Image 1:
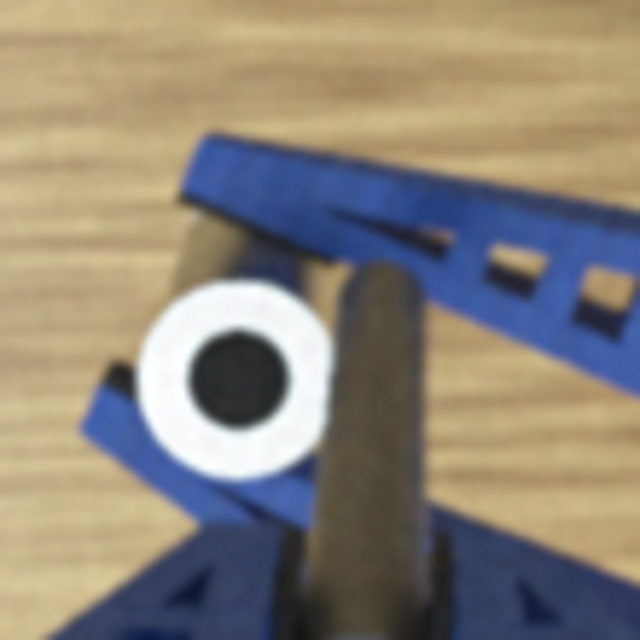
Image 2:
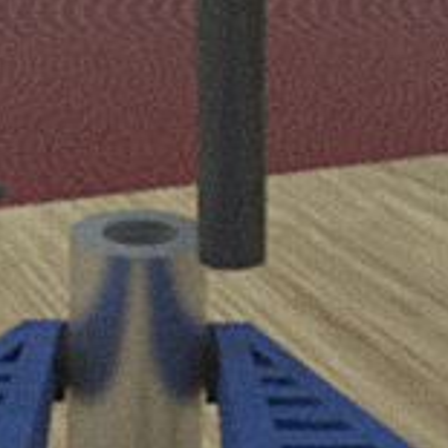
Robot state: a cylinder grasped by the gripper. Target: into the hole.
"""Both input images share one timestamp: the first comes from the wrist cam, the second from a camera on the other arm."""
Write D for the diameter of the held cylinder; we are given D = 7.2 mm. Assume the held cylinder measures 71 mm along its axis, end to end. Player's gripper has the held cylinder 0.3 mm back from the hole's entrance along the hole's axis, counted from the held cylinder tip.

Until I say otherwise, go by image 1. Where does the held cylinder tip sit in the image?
[381, 305]
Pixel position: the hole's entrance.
[238, 379]
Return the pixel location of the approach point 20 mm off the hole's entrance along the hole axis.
[221, 460]
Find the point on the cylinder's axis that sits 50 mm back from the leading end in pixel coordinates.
[367, 549]
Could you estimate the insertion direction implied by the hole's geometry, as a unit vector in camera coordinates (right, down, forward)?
[-0.03, -0.05, 1.00]
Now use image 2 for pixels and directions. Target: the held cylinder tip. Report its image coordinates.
[232, 257]
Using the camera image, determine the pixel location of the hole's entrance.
[139, 232]
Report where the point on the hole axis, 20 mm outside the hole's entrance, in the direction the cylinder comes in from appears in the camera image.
[144, 53]
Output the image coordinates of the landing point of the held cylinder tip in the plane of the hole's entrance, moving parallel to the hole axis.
[231, 260]
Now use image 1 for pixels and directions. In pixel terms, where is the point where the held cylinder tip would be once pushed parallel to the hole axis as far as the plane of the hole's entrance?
[381, 304]
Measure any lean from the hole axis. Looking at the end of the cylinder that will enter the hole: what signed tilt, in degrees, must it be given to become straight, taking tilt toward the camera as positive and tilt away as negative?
-2°
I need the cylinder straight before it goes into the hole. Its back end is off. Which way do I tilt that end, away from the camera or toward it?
Toward the camera.
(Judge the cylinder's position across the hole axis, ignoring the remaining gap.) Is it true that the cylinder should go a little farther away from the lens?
Yes
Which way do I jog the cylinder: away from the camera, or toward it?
away
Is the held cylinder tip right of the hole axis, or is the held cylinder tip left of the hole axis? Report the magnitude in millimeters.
Right, 10.2 mm
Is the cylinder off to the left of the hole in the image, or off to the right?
It's off to the right.
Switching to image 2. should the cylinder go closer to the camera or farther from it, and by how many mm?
farther from the camera, 7.7 mm
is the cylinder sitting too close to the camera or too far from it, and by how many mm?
too close to the camera, 7.7 mm
